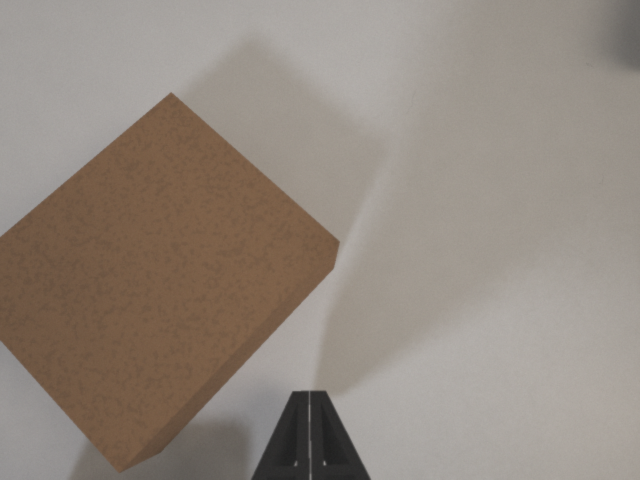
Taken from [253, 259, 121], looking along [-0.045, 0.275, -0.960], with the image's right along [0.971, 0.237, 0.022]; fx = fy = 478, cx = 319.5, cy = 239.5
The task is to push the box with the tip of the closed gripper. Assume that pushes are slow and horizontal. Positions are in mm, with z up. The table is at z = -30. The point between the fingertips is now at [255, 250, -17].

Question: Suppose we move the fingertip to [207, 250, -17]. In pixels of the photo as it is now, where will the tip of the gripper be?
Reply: [138, 371]

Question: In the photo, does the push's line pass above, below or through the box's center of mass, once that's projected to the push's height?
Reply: Below it

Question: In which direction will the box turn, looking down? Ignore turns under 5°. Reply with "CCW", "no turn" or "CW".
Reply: CW

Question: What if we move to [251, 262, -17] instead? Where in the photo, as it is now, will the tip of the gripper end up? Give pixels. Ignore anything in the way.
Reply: [304, 367]

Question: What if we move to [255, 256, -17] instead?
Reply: [314, 391]
